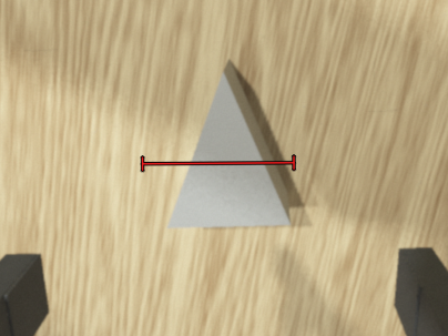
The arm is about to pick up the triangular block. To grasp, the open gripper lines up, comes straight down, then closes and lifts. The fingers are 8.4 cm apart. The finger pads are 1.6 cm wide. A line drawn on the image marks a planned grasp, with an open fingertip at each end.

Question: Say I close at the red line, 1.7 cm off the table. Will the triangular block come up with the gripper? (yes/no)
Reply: yes
